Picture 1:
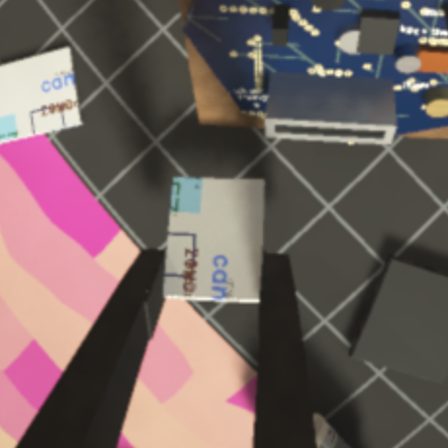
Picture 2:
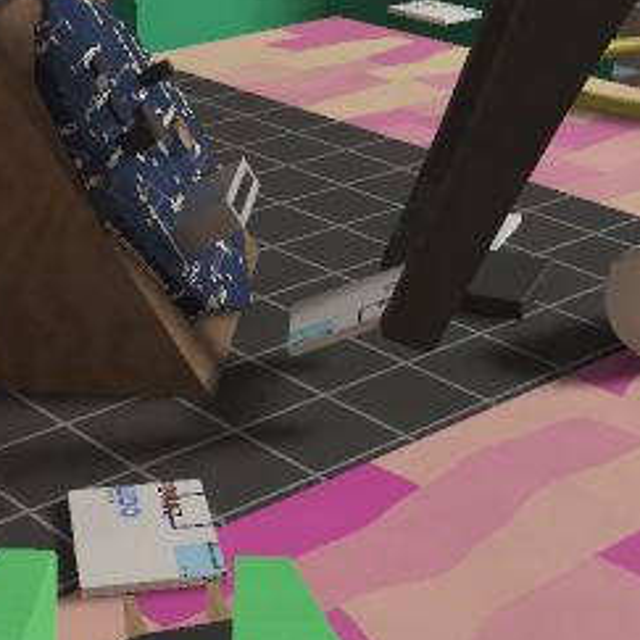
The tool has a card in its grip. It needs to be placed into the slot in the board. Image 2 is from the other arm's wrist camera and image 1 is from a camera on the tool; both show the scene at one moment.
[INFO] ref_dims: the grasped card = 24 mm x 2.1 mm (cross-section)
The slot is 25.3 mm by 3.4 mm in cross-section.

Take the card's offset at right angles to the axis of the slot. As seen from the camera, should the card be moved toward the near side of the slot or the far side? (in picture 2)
far
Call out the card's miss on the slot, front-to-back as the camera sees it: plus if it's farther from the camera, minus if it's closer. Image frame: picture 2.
-20 mm
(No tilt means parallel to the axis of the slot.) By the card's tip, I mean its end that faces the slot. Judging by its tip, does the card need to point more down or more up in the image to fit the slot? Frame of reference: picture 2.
down
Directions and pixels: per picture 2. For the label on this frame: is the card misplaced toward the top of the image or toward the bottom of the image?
Bottom
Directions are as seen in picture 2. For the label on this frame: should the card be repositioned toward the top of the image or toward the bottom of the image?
Top
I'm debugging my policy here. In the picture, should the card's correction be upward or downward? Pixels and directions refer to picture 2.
Upward
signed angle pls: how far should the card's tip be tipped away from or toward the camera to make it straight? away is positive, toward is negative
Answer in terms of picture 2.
+5°
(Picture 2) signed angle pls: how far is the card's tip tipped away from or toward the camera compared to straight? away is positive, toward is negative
-5°
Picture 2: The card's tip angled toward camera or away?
toward
